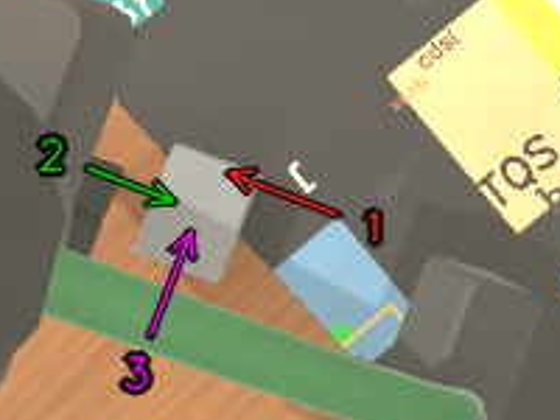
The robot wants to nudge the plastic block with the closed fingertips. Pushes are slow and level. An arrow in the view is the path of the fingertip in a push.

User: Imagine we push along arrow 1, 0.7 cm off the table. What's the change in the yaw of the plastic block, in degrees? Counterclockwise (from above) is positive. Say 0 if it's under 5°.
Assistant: 26
